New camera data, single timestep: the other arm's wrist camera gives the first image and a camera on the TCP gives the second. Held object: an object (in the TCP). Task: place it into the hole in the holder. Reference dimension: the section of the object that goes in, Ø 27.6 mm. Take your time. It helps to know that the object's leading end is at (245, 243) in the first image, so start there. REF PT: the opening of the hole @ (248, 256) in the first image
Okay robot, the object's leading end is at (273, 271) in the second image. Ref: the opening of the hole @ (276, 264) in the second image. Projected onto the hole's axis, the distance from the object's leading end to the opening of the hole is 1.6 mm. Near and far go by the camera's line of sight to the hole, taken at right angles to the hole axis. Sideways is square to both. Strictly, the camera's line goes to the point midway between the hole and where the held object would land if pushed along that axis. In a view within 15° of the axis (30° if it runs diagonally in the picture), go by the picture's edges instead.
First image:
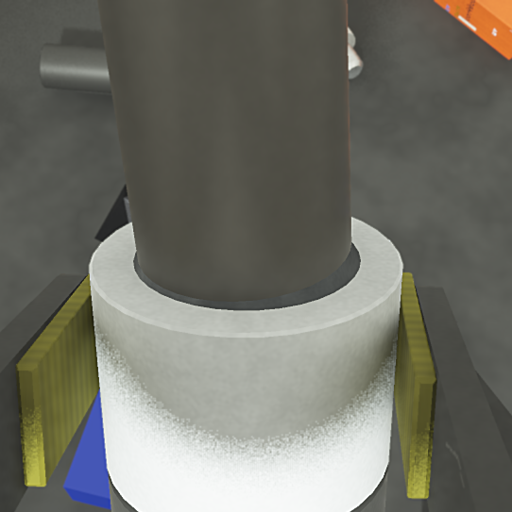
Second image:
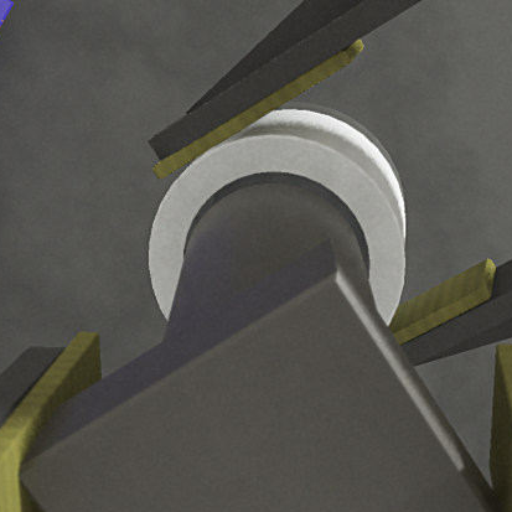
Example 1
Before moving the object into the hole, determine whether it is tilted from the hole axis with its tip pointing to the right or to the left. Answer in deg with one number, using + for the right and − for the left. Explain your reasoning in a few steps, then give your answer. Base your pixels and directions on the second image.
Tip at (273, 271)
50 mm back along its center line: (275, 382)
If it were straight, that would be at (230, 381)
The difference has a component of 42.0 px to the right
At about 8.61 px/mm, that's 42.0 / 8.61 = 4.9 mm
Its tail end leans asin(4.9 / 50) = 6° that way, so its tip points to the left
=> -6

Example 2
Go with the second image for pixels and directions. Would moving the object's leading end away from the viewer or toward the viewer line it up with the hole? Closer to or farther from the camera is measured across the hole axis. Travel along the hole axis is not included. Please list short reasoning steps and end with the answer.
The second image: tip at (273, 271), hole at (276, 264)
The first image: tip at (245, 243), hole at (248, 256)
Let g be the gap along the axis, d the offset away from the second image's camera, and s the offset to the right in the second image
s ≈ 0.0 mm
In the second image it looks 1.1 mm out along the axis: 0.27 g + 0.96 d = 1.1
In the first image it looks 1.7 mm out along the axis: 0.9 g + 0.37 d - 0.22 s = 1.7
Solving: g = 1.6 mm, d = 0.7 mm
=> toward

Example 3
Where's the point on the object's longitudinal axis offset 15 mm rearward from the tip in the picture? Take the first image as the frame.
(235, 135)

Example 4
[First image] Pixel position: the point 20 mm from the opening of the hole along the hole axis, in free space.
(247, 106)

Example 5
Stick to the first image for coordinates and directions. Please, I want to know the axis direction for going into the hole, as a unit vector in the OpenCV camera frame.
[-0.03, 0.90, 0.44]

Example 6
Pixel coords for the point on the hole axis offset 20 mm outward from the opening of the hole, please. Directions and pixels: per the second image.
(262, 300)

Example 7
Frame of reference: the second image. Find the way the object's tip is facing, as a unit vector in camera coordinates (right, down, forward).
[-0.07, -0.32, 0.94]

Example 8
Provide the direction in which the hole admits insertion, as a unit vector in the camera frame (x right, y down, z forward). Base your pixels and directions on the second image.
[0.03, -0.32, 0.95]

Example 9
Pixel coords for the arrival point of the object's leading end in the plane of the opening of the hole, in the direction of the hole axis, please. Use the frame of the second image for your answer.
(274, 269)

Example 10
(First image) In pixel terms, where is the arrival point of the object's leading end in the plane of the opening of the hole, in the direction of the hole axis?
(245, 254)

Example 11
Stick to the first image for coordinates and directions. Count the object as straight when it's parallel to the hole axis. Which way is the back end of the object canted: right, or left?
It's canted left.

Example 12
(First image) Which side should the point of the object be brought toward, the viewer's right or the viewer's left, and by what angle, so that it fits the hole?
The viewer's left, 4°
